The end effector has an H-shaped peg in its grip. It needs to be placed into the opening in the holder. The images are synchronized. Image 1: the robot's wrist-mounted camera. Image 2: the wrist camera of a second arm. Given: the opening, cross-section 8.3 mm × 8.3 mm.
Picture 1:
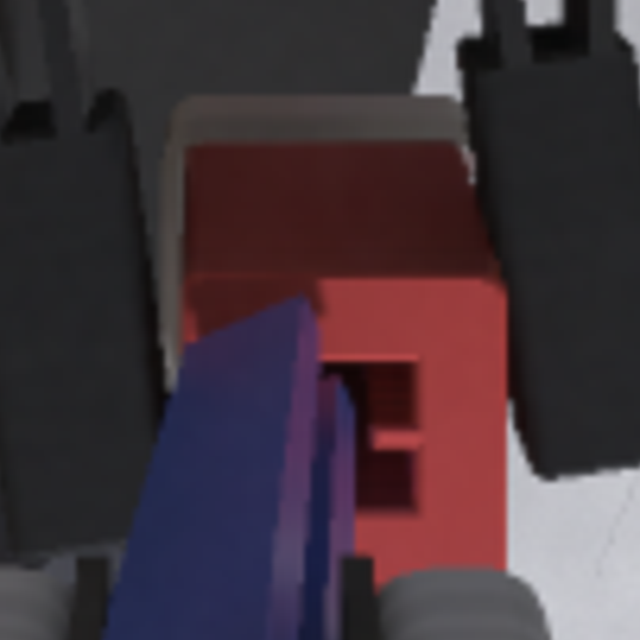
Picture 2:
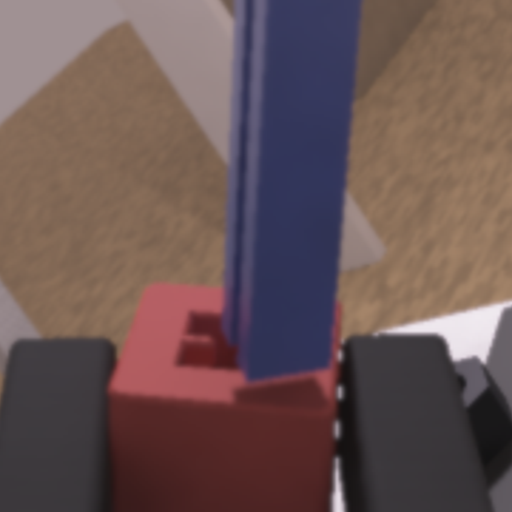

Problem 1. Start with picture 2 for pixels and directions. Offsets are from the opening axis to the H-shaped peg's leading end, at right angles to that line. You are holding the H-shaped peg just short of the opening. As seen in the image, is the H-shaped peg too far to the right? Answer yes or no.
Yes

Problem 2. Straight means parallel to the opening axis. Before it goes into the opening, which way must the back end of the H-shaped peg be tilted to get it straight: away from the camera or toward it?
The back end must be tilted 6° away from the camera.

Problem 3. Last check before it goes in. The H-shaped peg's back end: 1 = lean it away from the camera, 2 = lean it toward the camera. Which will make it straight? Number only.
1

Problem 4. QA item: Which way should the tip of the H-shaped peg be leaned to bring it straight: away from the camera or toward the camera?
The tip should be leaned 6° toward the camera.

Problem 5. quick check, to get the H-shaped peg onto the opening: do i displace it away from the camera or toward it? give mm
away from the camera, 4 mm

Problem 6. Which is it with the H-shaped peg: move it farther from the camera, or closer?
Move it farther from the camera, 4 mm.

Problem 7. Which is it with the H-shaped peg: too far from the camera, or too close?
Too close to the camera, 4 mm.

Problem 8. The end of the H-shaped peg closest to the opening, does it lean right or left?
It leans left.

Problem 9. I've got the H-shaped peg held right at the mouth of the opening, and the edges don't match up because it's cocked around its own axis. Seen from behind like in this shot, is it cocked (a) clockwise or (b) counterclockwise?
b

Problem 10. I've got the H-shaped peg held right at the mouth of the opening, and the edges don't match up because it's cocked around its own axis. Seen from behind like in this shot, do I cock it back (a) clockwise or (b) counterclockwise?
a

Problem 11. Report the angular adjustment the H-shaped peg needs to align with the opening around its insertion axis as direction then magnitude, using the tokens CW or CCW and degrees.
CW 24
